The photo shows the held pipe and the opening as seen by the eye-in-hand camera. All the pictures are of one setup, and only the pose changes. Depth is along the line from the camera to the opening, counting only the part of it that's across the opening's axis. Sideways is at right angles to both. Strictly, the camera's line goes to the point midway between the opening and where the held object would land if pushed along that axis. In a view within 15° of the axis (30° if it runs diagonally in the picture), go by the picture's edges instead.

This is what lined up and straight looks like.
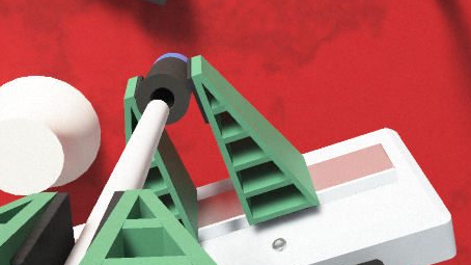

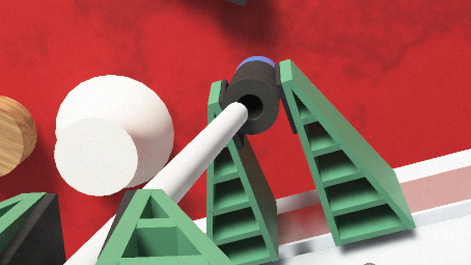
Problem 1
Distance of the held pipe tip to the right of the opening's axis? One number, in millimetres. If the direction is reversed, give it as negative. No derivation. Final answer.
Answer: -2.8
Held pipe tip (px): (236, 113)
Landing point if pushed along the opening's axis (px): (237, 112)
